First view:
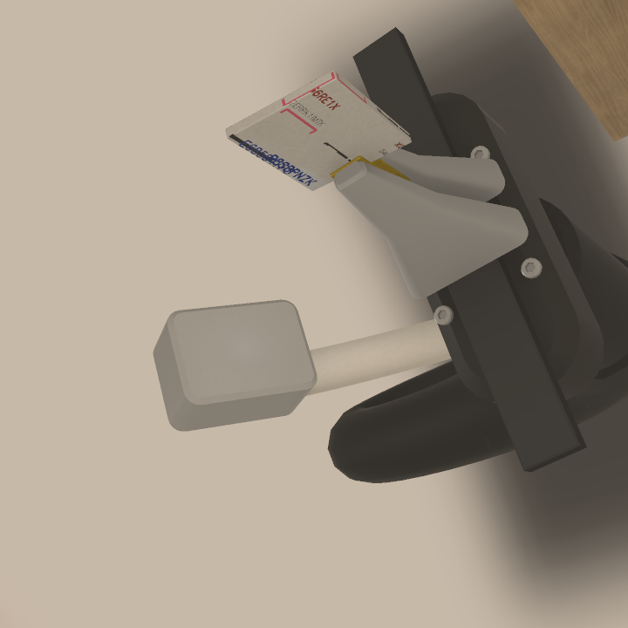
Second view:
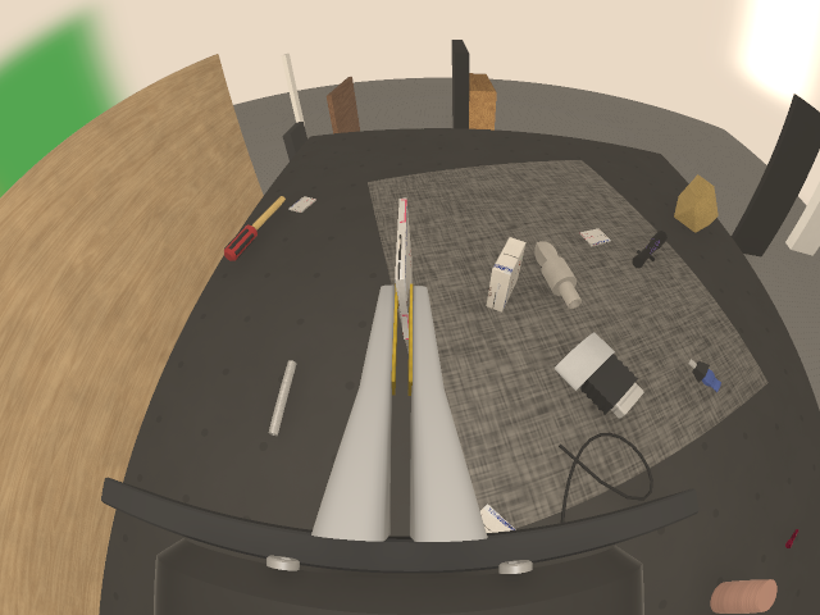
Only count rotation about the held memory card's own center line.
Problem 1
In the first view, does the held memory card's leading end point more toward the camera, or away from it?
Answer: toward

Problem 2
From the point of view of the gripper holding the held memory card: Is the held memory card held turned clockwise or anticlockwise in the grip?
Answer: anticlockwise

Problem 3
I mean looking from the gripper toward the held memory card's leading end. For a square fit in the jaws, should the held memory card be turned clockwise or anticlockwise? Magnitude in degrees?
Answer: clockwise, 5°
